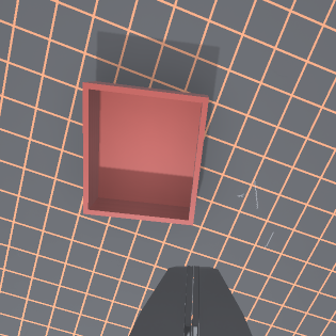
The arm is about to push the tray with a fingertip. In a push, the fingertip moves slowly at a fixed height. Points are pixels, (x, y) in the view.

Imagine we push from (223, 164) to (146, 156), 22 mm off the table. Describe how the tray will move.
It slides along with almost no turn.
